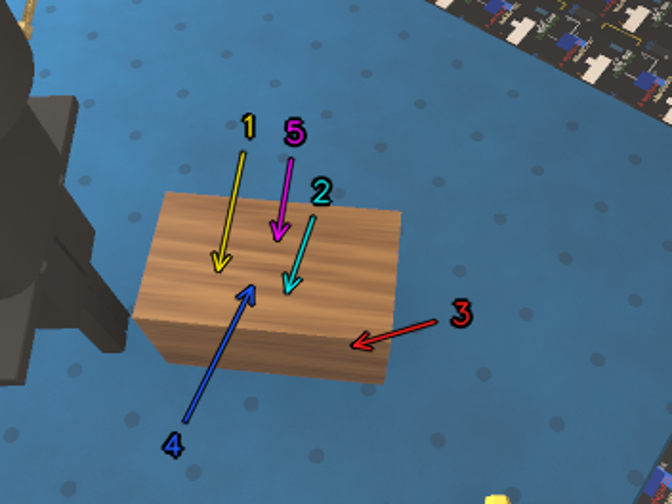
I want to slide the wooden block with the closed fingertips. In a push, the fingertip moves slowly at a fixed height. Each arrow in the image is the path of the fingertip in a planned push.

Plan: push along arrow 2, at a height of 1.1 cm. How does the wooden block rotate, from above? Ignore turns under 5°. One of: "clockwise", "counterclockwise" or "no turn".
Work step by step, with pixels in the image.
The push goes from (313, 217) to (287, 291).
In the image, it goes mostly down.
The center of mass is at (278, 291). Projected to the push's height, it's at (281, 306).
The push's line passes through the center of mass.
Pushing down, through the center of mass, slides it with almost no turn.
Answer: no turn
